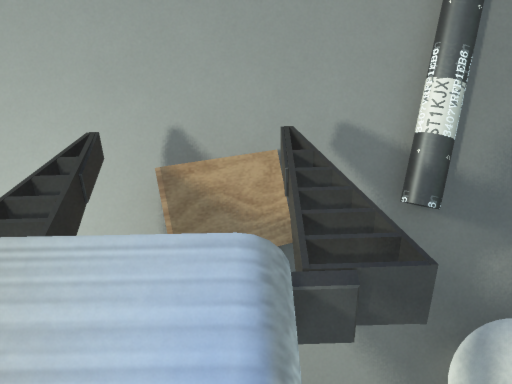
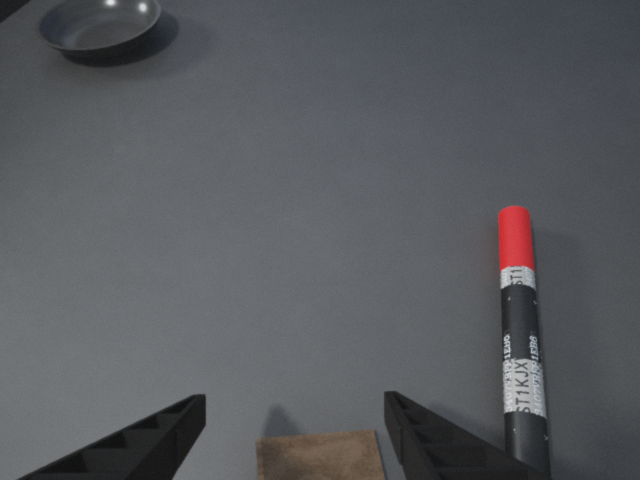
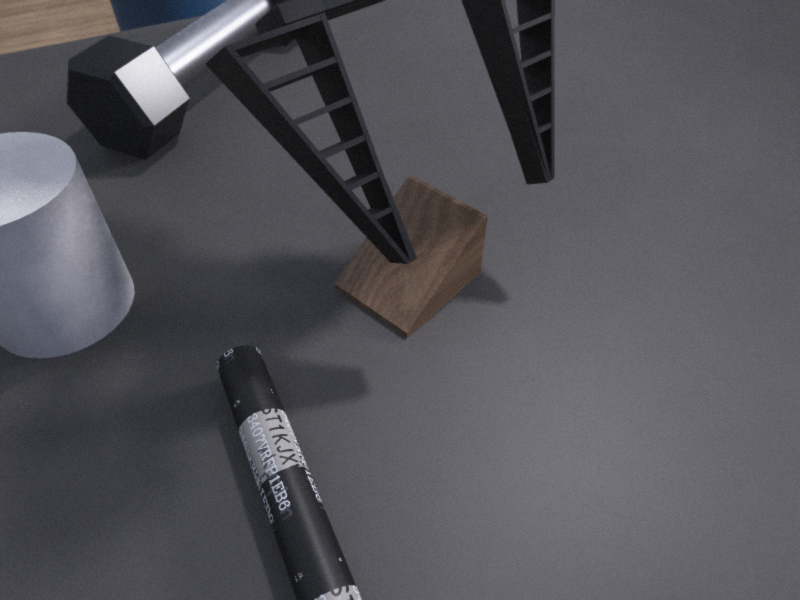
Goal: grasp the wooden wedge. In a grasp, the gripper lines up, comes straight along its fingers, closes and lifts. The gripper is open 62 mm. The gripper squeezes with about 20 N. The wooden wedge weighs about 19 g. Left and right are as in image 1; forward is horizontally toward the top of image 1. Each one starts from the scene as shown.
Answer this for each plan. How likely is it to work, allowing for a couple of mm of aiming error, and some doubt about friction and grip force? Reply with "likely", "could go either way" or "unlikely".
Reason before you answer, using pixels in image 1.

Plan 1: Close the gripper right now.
Open fingertips: (101, 145) and (280, 139)
Their height above the table: 43 mm
Way in: clear.
Between the pads: nothing. They close 16 mm to the side of it.
Answer: unlikely

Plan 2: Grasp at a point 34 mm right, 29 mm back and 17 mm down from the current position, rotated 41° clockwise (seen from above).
Open fingertips: (222, 171) and (350, 277)
Their height above the table: 26 mm
Way in: clear.
Between the pads: nothing. They close 4 mm to the side of it.
Answer: unlikely
